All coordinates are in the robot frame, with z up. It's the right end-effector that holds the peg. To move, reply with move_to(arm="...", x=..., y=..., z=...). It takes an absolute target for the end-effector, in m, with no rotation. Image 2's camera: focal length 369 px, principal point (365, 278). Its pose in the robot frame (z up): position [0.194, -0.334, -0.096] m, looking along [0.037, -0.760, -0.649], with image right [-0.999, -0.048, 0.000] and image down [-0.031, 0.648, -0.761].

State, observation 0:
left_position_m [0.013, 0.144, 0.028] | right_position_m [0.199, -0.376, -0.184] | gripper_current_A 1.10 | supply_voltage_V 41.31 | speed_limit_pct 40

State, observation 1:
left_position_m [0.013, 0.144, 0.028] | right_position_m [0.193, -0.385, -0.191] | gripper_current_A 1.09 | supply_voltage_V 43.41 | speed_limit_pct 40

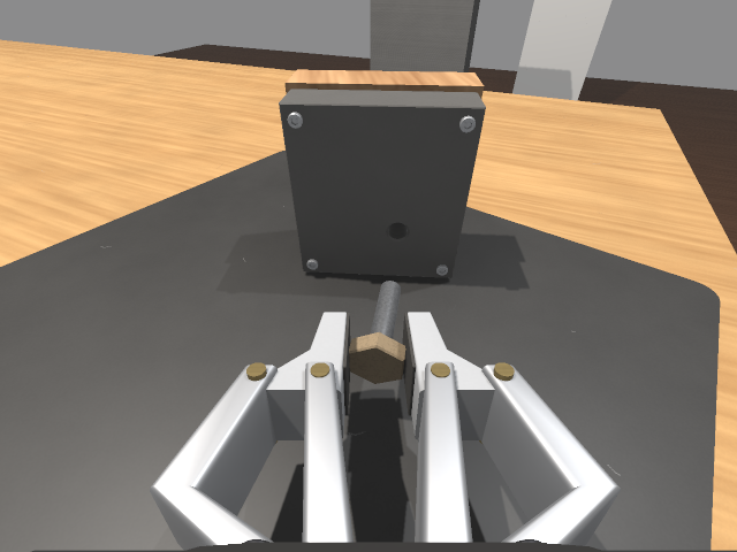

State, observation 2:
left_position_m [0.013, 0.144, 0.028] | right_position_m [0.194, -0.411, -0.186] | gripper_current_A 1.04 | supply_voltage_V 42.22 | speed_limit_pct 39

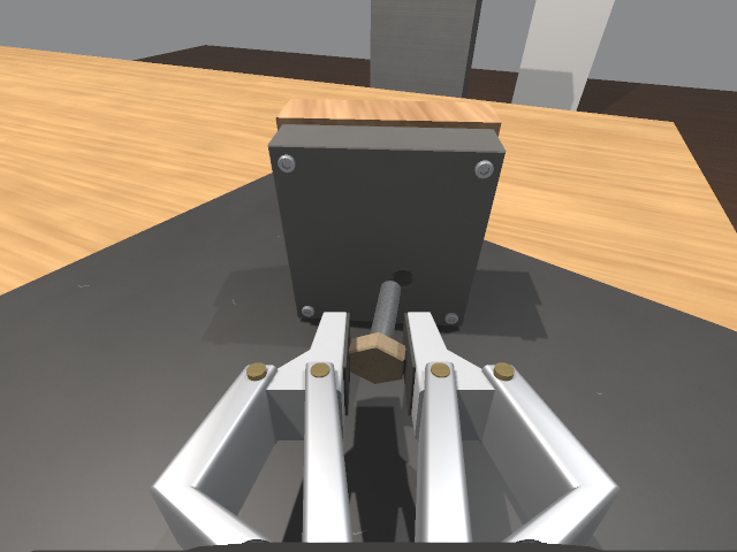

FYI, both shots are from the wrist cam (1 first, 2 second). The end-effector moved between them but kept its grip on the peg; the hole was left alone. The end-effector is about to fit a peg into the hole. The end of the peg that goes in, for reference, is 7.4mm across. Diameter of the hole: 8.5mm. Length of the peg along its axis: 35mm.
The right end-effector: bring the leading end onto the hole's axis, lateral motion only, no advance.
move_to(arm="right", x=0.189, y=-0.411, z=-0.189)
